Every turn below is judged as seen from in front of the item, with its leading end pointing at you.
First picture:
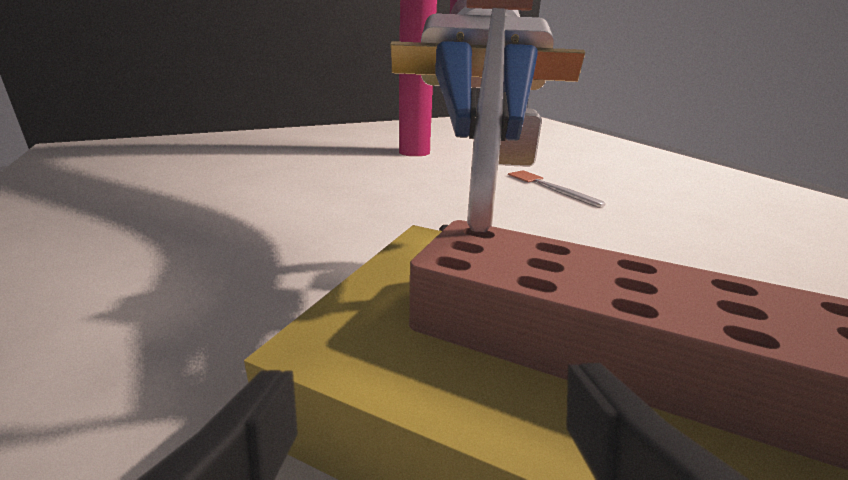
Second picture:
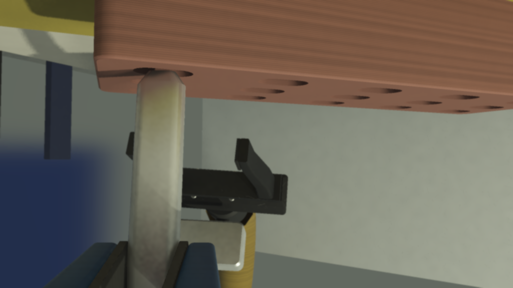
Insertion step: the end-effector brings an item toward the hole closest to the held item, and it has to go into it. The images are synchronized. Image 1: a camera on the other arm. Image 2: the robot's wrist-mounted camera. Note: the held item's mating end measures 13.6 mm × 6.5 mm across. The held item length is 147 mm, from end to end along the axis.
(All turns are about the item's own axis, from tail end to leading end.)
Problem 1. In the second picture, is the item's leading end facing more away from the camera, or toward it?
away
